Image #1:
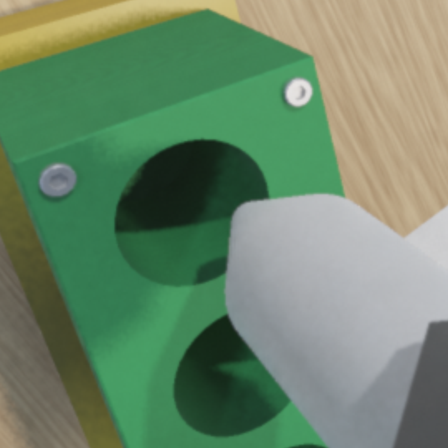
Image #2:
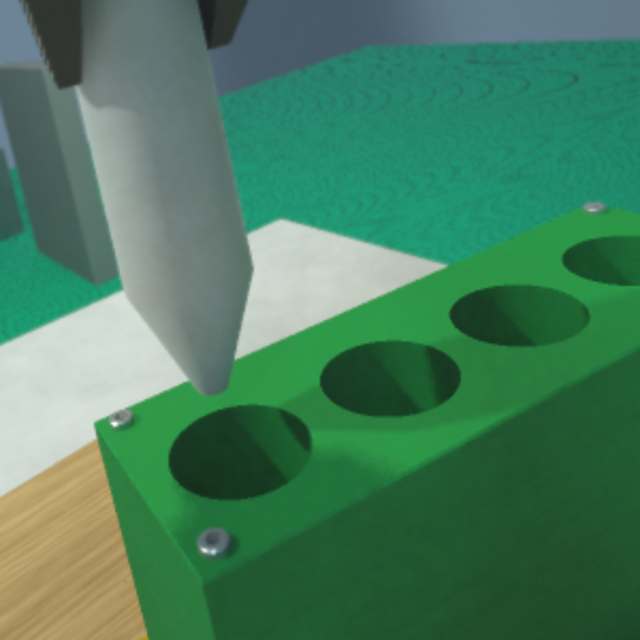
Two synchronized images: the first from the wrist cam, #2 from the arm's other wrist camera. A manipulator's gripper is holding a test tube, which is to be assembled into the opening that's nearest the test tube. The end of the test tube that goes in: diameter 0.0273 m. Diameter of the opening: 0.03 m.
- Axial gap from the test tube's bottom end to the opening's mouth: 10.7 mm
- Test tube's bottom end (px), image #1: [249, 219]
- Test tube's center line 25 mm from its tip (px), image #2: [188, 276]
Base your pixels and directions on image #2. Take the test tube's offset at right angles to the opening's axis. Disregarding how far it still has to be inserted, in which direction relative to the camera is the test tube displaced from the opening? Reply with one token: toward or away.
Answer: away
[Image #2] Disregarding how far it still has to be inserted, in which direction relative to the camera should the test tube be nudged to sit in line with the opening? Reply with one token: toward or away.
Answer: toward
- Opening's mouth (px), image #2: [239, 448]
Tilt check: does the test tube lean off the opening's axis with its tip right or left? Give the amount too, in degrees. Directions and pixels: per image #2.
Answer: 0.3° left
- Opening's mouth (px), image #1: [195, 213]
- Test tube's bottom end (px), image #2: [212, 386]
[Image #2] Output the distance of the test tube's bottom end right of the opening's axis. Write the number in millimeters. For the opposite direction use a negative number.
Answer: -2.5
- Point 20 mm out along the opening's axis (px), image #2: [218, 359]
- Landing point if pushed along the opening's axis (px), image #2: [223, 432]
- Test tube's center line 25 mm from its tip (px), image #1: [308, 275]
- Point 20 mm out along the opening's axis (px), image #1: [232, 254]
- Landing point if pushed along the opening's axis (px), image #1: [229, 199]
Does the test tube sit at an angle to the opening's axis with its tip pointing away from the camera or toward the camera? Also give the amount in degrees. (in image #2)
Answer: 0.6° toward
